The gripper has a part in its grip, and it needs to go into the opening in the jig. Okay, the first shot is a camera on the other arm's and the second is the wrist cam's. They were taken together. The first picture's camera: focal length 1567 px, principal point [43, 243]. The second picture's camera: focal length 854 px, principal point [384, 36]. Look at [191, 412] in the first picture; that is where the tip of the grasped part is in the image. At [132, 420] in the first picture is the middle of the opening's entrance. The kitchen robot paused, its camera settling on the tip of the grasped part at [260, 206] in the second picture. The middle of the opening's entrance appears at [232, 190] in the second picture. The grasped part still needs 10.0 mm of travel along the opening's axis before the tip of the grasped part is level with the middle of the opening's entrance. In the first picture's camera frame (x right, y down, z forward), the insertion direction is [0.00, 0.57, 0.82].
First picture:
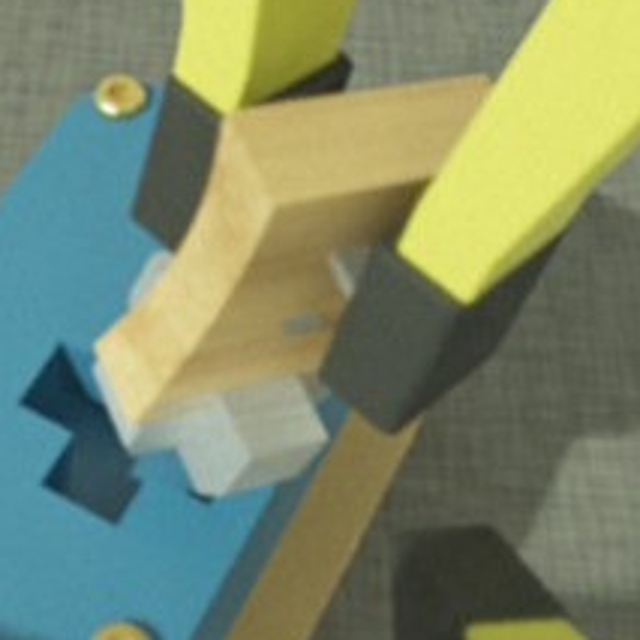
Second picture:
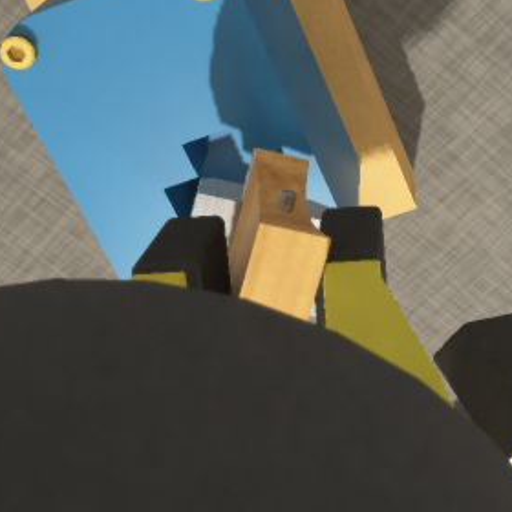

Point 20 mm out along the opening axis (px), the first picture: [141, 333]
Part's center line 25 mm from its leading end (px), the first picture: [273, 294]
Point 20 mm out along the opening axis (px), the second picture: [215, 245]
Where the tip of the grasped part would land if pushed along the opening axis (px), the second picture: [266, 181]
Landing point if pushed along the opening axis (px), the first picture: [184, 452]
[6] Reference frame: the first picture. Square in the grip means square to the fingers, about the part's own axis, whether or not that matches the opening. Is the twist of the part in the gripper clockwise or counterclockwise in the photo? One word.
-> clockwise
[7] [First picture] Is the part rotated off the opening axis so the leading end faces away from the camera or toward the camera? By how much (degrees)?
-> 3° toward
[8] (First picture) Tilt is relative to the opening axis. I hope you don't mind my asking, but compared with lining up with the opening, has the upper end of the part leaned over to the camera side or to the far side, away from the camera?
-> Far side
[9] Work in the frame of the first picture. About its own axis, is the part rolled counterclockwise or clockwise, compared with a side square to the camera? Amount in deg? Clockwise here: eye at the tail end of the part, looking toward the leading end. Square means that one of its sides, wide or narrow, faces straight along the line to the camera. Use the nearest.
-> 36° clockwise
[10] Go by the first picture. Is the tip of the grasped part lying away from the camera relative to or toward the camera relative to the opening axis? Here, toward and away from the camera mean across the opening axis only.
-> Toward
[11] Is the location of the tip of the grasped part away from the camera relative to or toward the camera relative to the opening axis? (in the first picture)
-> Toward
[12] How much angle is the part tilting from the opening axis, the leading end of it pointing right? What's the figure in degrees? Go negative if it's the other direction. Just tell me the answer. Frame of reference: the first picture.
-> -15
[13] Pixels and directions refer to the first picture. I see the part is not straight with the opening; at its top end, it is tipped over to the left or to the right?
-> It is tipped to the right.
